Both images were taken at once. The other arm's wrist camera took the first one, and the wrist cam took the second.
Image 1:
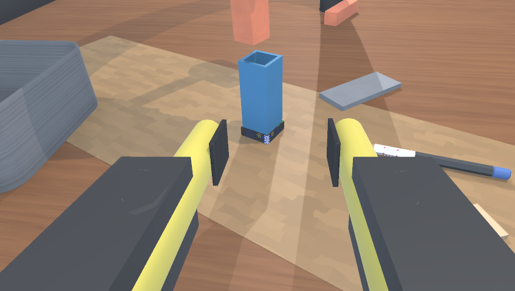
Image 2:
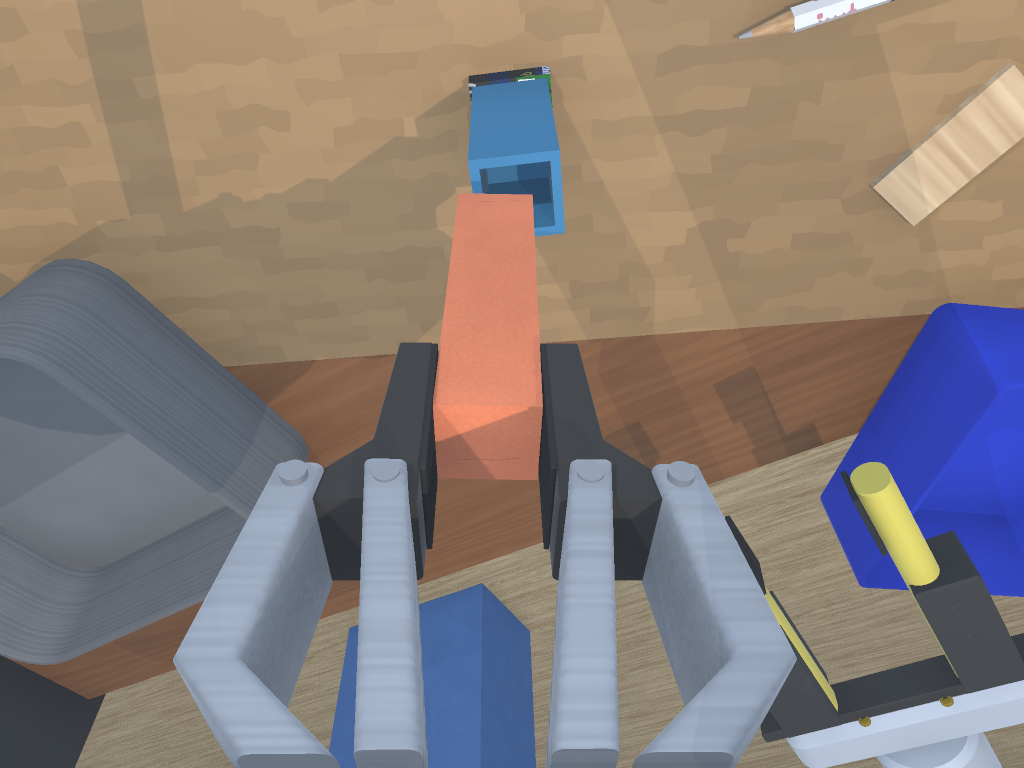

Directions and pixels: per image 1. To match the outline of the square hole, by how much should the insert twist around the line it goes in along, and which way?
Anticlockwise, 7°.
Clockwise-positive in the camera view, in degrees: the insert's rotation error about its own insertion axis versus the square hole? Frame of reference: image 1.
7°
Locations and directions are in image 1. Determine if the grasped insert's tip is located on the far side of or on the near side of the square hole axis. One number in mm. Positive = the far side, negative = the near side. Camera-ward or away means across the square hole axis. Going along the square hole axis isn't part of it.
3.4
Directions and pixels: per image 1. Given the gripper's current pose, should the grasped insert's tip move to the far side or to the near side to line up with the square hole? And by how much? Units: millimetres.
near side, 3.4 mm
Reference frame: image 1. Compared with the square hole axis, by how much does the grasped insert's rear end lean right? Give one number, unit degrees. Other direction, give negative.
-1
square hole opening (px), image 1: (260, 58)
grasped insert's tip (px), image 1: (252, 39)
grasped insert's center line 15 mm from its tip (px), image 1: (250, 20)
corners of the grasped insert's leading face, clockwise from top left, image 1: (234, 40), (250, 32), (269, 37), (253, 45)
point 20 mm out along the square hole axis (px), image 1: (259, 34)
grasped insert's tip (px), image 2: (495, 227)
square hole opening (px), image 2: (518, 198)
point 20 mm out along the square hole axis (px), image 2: (520, 229)
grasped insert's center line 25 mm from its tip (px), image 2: (493, 273)
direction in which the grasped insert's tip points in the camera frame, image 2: [0.01, -0.66, 0.75]
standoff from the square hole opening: 15.6 mm
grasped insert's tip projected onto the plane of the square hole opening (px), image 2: (495, 203)
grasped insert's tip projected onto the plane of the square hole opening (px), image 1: (252, 56)
